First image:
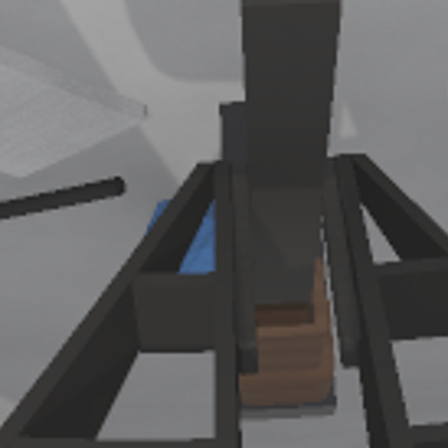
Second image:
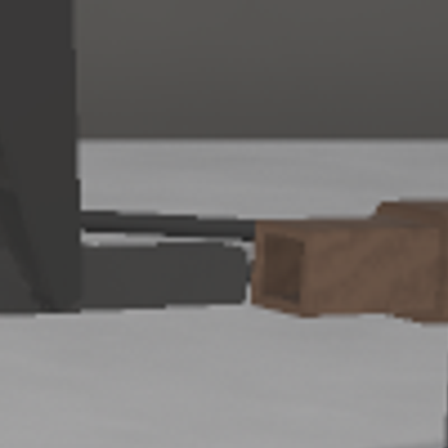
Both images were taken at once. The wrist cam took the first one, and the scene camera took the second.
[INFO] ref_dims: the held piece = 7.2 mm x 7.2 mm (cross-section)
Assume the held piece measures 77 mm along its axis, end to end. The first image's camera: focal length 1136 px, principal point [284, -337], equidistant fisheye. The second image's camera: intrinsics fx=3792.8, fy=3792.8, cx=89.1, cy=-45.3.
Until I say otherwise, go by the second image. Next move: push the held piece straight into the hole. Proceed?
Yes. It's lined up and straight, so guide it straight in.
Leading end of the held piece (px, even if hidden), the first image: [281, 278]
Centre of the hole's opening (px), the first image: [282, 297]
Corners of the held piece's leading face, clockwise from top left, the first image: [256, 258], [304, 255], [307, 299], [258, 301]
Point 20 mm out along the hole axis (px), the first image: [284, 252]
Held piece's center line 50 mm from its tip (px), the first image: [285, 119]
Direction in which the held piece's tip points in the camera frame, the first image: [-0.01, 0.75, 0.66]
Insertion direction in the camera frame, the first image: [-0.01, 0.75, 0.66]
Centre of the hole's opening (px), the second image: [280, 268]
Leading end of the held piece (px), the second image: [231, 272]
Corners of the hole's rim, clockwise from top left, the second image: [263, 233], [302, 242], [298, 303], [259, 294]
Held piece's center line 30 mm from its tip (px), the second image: [47, 280]
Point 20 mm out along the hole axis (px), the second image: [161, 273]
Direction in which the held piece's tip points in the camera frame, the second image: [0.79, 0.02, 0.61]
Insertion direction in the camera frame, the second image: [0.79, 0.02, 0.61]
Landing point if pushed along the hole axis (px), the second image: [281, 269]
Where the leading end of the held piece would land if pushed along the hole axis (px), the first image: [281, 296]
